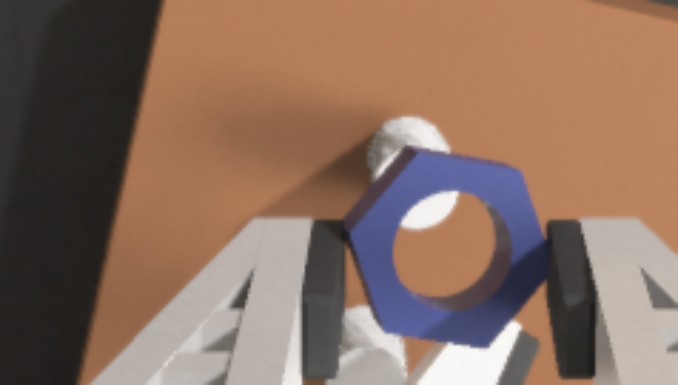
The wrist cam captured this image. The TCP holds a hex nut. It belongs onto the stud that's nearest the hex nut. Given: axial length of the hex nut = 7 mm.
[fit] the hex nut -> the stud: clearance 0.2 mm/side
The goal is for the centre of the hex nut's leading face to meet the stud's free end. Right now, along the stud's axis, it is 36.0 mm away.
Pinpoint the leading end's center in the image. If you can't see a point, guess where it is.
[438, 239]

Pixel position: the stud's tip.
[415, 188]

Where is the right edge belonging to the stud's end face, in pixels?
[457, 188]

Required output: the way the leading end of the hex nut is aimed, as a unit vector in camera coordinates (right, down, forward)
[-0.14, -0.06, 0.99]

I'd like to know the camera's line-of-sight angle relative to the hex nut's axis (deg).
11°

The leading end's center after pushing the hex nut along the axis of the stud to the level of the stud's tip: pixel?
[414, 138]

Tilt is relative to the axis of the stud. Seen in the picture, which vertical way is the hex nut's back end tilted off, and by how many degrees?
Up, 7°

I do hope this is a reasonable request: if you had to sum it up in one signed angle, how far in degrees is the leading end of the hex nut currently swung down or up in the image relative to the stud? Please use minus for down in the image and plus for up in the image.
-7°

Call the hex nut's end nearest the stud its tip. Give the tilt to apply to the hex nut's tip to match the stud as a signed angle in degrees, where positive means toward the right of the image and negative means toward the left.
+5°

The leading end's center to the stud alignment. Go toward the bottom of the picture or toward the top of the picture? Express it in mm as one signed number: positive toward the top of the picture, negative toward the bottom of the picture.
-4.6

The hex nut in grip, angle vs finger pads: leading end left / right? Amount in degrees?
Left, 8°
